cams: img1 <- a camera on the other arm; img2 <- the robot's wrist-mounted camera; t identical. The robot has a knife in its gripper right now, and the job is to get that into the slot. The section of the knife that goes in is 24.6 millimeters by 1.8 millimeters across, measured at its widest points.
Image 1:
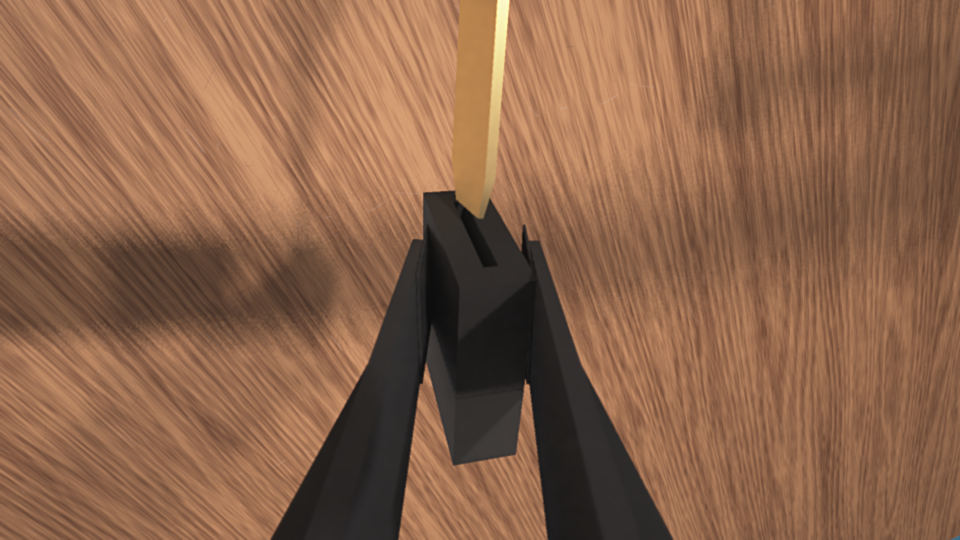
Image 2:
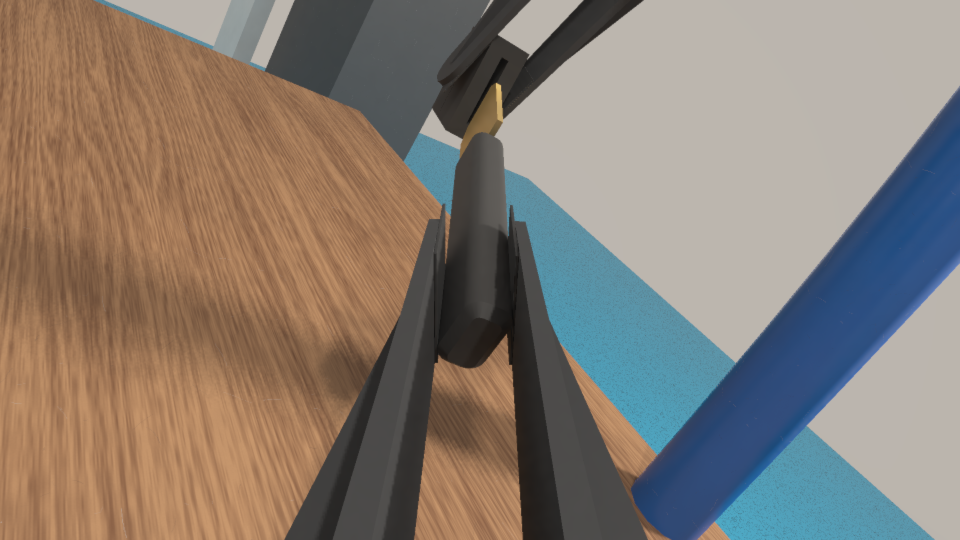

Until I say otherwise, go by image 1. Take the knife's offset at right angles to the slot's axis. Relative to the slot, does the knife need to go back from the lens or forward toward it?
Forward toward the lens, 5 mm.
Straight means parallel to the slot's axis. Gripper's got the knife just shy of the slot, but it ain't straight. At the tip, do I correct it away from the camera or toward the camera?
Away
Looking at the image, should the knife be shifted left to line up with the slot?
No
